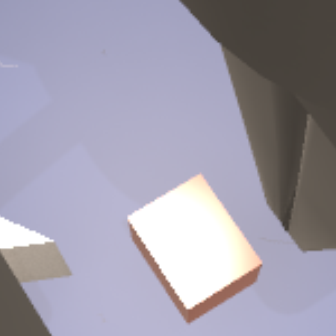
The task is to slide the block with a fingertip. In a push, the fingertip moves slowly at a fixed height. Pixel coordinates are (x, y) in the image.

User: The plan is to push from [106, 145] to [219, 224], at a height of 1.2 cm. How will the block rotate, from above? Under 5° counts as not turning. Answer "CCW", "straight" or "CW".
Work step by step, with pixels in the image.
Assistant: In the image, it goes mostly right.
The center of mass is at [193, 250]. Projected to the push's height, it's at [194, 246].
The push's line passes above the center of mass.
Pushing right, above the center of mass, turns it clockwise.
Answer: CW
